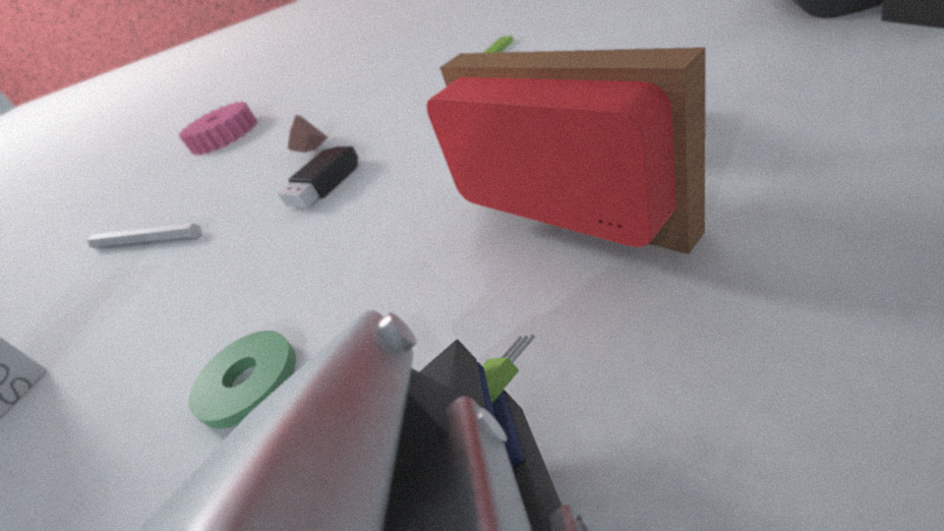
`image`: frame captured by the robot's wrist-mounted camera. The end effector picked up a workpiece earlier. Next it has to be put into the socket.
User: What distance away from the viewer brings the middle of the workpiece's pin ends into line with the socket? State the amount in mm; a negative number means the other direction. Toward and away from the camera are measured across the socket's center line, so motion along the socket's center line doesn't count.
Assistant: +1.9

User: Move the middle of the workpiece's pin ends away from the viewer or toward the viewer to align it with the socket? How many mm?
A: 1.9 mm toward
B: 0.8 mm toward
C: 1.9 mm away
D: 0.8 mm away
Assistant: C

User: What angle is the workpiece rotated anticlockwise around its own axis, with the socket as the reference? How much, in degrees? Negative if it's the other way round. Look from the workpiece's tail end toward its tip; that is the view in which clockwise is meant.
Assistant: +35.4

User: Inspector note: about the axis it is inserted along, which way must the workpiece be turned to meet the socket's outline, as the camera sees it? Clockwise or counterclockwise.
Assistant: clockwise

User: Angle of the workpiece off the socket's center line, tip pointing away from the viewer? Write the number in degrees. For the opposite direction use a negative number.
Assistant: 0.0

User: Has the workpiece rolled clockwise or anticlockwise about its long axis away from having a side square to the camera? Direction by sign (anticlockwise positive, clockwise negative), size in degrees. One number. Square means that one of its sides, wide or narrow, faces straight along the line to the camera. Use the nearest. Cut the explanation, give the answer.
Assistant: -19.5

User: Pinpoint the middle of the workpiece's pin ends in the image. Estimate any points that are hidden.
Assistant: [527, 336]

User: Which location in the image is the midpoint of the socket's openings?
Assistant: [609, 224]

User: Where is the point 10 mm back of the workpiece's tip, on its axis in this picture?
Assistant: [496, 371]

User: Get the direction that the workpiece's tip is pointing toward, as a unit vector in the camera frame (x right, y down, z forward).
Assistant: [0.65, -0.63, 0.42]

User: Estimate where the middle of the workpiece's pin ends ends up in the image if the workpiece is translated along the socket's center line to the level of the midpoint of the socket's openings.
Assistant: [621, 226]
